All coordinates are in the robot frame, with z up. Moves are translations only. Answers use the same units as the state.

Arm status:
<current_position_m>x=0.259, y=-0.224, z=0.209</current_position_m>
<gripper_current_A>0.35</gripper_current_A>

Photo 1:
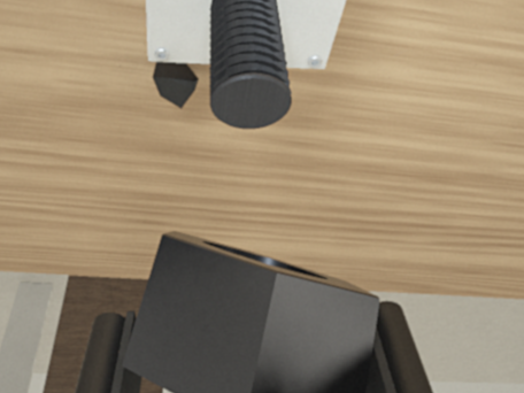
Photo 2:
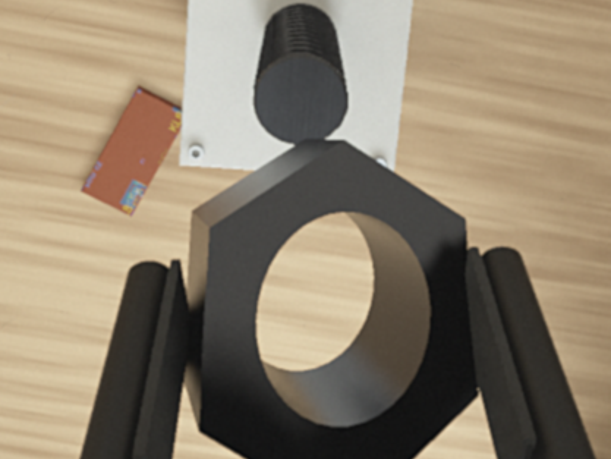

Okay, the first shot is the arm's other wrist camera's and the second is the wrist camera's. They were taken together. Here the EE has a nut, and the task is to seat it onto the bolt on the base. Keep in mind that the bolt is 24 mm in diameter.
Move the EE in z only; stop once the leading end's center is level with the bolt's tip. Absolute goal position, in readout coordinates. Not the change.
x=0.259, y=-0.224, z=0.162
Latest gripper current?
0.35 A
